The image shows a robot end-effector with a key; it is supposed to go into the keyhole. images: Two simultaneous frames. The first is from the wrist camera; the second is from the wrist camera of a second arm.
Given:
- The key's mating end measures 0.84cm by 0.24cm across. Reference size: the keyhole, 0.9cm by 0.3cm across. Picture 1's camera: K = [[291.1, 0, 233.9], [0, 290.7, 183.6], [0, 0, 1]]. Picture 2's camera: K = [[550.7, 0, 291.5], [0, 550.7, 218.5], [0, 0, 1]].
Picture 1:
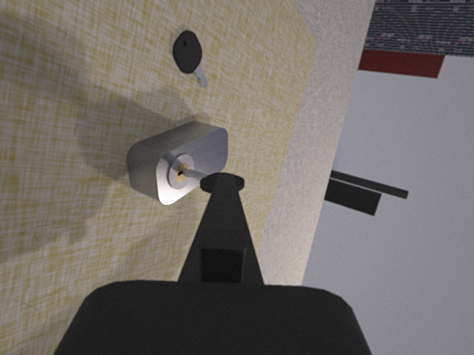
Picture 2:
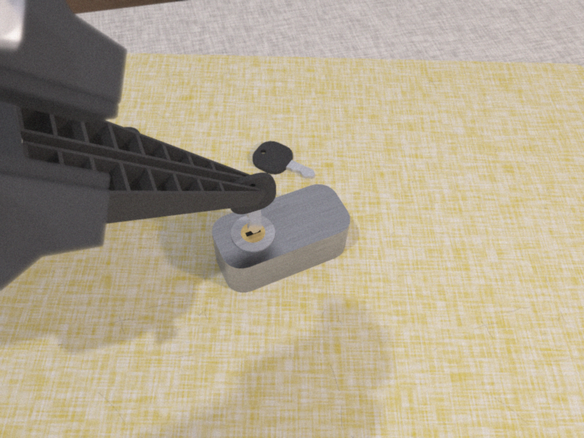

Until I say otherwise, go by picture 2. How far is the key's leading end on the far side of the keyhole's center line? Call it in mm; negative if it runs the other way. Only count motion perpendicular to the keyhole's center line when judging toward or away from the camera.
0
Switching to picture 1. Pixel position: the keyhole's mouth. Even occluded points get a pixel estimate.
(182, 172)
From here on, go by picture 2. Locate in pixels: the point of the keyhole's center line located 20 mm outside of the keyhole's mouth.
(252, 212)
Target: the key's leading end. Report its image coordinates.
(254, 231)
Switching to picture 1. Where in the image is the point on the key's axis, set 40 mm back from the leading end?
(230, 185)
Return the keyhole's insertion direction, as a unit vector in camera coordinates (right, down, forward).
[-0.83, -0.30, 0.47]
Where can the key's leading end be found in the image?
(183, 171)
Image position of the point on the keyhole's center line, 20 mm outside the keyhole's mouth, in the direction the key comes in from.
(204, 180)
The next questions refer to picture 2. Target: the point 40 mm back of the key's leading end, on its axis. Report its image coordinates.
(251, 186)
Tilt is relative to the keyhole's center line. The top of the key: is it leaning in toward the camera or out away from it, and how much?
Out away from the camera, 3 degrees
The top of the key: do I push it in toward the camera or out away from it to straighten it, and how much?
In toward the camera, 3 degrees
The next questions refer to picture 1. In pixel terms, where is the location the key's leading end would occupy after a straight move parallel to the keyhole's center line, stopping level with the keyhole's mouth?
(183, 171)
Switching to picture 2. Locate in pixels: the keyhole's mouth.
(253, 232)
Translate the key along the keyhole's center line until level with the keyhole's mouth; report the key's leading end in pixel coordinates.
(254, 231)
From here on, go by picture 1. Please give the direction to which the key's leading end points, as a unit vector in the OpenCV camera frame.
[-0.84, -0.25, 0.49]
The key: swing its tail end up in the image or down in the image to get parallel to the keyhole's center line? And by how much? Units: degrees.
Down, 2°
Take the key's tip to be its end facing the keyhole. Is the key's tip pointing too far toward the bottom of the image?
Yes
